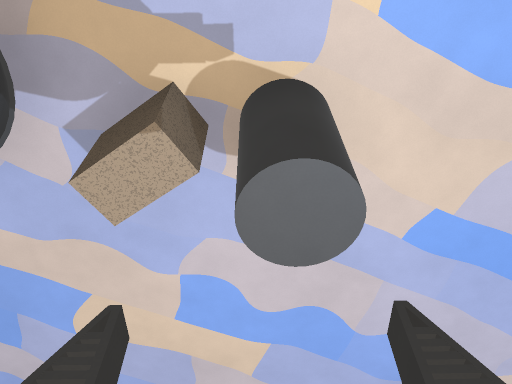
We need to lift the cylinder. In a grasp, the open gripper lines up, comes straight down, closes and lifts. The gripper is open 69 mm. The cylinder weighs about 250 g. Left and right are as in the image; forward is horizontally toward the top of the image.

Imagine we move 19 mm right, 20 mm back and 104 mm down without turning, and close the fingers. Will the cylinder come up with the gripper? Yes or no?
Yes

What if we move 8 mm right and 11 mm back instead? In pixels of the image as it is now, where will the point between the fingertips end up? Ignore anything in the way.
[286, 347]

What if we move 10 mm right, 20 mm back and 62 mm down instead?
[281, 235]

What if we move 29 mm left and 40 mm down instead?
[171, 229]

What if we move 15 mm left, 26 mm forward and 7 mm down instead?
[196, 222]

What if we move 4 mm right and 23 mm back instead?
[270, 375]

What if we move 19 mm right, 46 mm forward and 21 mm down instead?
[332, 123]

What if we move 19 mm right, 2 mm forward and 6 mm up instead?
[336, 332]

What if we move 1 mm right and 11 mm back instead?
[261, 348]
